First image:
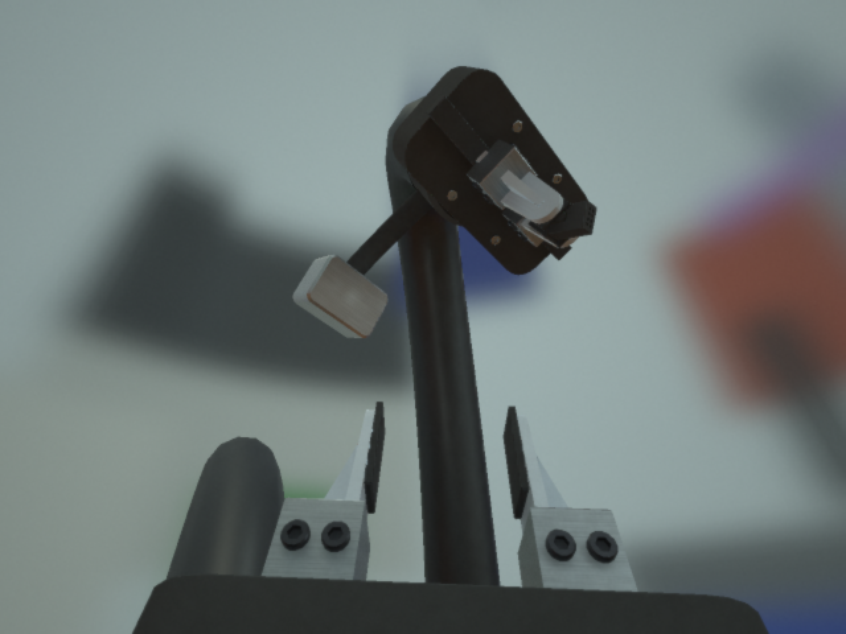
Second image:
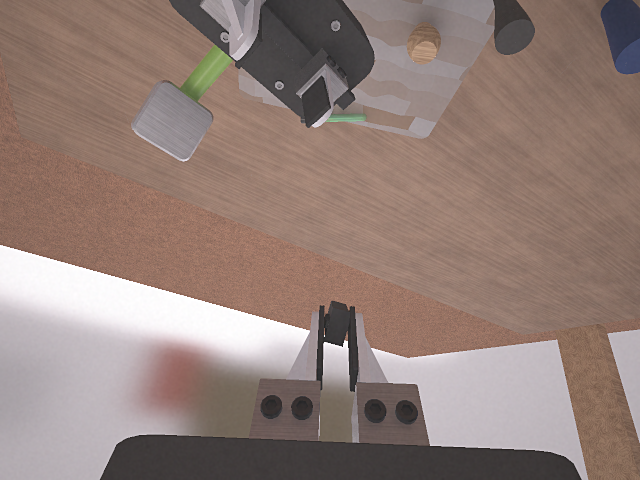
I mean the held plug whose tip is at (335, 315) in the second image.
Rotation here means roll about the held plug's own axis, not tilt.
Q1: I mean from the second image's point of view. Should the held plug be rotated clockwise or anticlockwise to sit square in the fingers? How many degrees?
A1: anticlockwise, 14°
